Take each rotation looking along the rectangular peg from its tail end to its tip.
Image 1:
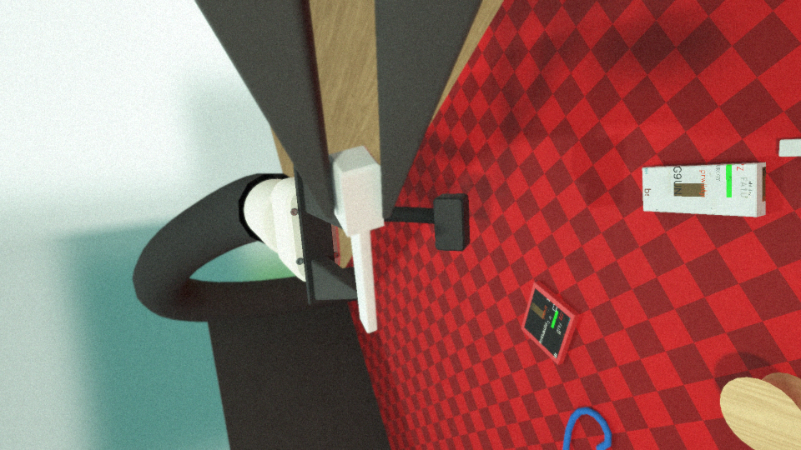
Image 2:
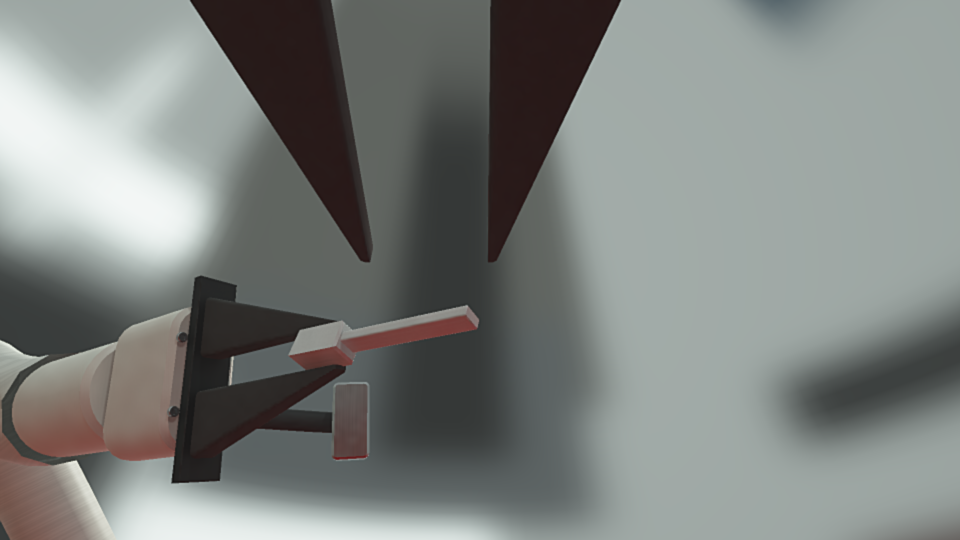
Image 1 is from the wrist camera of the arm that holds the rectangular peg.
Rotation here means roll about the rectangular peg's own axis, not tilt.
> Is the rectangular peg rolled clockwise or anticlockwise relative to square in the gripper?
Anticlockwise
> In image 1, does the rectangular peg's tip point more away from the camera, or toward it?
Away
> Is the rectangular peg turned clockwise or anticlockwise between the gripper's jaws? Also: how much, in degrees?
Anticlockwise, 25 deg
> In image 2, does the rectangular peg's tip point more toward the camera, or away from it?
Toward
